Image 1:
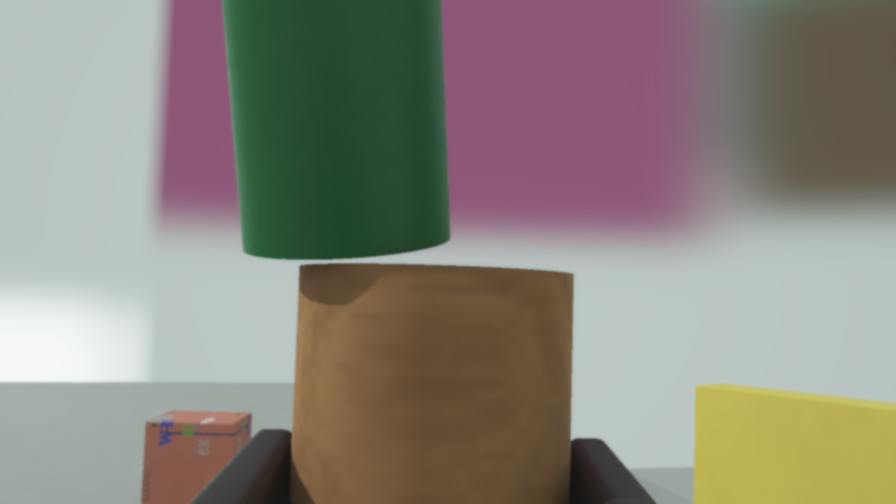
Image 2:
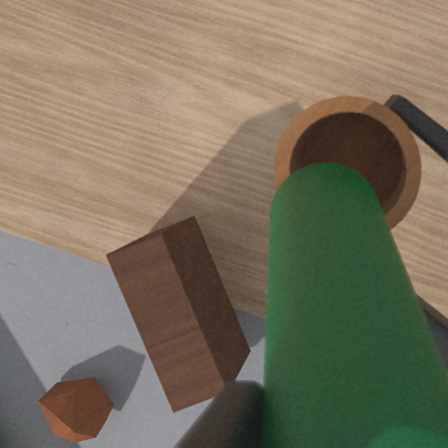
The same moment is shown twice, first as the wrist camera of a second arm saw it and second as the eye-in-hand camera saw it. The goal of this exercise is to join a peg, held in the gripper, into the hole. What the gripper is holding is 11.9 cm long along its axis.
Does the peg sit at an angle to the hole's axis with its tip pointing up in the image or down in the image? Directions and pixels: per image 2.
Up

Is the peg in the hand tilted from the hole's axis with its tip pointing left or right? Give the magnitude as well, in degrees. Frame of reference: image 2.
7 degrees left

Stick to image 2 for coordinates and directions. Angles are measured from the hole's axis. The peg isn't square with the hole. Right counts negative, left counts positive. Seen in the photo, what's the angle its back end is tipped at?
-7°

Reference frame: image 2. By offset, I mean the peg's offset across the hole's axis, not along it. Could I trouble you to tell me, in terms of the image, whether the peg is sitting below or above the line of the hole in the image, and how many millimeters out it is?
Below, 12.1 mm

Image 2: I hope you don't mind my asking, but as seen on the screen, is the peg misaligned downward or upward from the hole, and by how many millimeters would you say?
Downward, 12.1 mm
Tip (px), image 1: (348, 242)
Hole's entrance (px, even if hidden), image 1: (437, 270)
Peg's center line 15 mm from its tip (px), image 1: (341, 138)
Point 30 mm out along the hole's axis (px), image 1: (443, 74)
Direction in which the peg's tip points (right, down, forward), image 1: [0.04, 0.99, 0.16]
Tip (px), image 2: (325, 215)
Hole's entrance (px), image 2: (347, 170)
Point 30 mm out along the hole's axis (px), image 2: (343, 179)
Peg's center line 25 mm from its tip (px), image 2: (331, 249)
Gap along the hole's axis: 3.7 mm
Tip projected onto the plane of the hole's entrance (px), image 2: (326, 214)
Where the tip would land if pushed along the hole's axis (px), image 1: (347, 267)

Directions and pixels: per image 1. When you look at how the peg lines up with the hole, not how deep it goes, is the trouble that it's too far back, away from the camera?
No

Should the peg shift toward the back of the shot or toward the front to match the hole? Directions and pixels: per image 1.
Toward the back

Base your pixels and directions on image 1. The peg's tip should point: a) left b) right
a

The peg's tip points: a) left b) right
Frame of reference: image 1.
b
